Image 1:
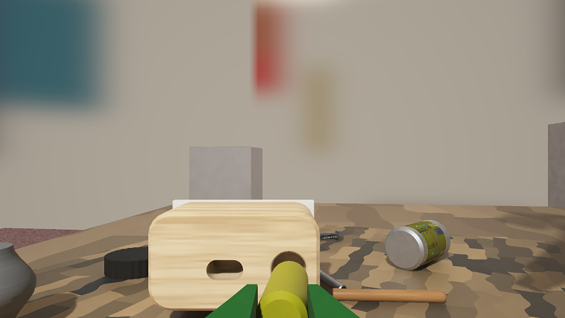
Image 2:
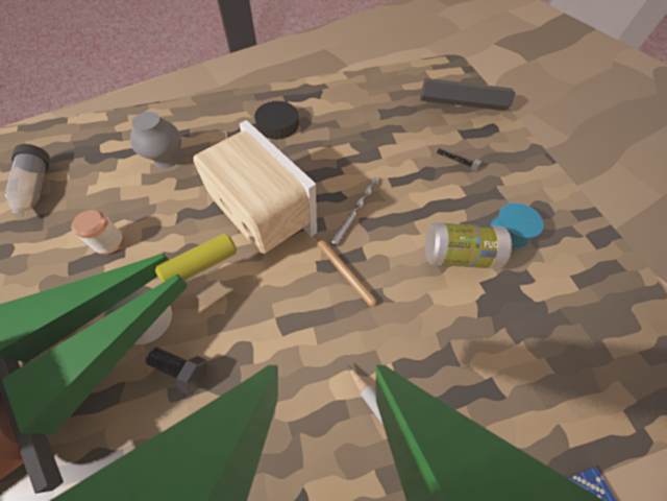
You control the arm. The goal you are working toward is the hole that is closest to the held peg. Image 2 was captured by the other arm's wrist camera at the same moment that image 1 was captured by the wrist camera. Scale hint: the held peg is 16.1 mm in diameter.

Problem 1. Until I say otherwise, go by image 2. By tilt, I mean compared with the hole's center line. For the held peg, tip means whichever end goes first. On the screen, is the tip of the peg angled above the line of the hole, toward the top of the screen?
No
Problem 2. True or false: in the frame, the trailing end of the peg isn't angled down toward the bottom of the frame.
True
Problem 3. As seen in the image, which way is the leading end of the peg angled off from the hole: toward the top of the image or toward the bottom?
bottom
